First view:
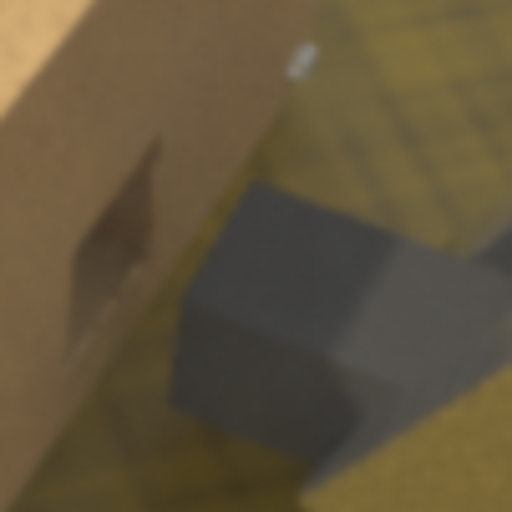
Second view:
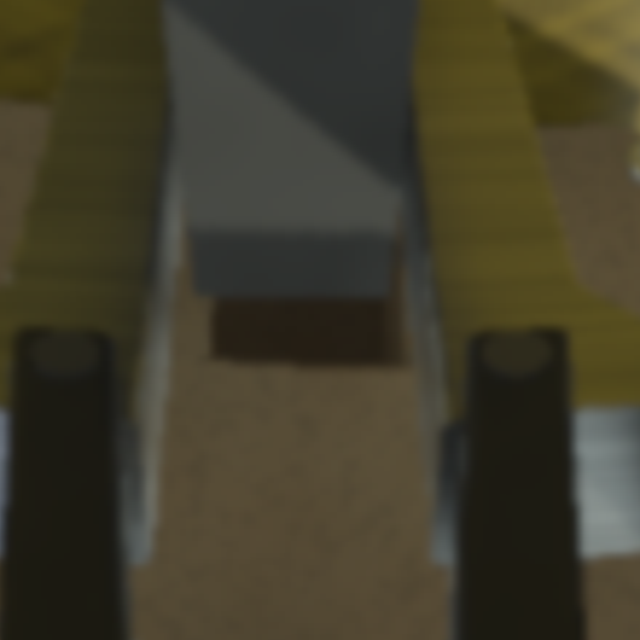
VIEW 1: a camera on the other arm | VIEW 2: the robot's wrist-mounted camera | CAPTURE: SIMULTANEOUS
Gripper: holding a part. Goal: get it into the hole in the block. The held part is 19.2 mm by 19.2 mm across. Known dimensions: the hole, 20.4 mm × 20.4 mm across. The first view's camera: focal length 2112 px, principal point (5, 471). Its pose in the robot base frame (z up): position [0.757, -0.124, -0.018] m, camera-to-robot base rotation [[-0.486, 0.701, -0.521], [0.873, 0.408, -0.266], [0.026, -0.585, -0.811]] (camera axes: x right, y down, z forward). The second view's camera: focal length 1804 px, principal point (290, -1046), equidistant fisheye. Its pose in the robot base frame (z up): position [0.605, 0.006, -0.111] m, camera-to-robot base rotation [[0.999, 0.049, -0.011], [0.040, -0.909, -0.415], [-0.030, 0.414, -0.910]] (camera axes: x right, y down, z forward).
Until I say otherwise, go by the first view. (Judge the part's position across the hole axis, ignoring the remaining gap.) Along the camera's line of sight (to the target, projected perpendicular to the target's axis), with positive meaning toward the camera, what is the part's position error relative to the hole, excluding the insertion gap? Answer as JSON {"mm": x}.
{"mm": -3.7}
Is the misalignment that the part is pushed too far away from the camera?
Yes
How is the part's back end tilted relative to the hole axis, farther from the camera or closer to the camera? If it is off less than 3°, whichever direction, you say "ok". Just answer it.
ok
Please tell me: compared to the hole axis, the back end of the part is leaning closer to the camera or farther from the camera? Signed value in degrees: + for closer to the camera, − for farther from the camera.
-1.5
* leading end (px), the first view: (207, 293)
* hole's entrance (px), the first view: (113, 254)
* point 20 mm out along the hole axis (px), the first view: (276, 325)
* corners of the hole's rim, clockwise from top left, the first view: (162, 132), (147, 256), (65, 374), (75, 252)
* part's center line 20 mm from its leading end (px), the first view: (375, 359)
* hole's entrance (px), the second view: (309, 281)
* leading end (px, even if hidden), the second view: (290, 219)
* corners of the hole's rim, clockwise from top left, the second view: (218, 197), (404, 204), (406, 365), (207, 358)
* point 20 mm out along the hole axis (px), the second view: (319, 206)
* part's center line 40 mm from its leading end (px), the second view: (290, 30)
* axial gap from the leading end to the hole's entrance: 10.8 mm
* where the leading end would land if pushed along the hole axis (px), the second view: (286, 259)
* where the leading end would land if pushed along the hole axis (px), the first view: (121, 256)
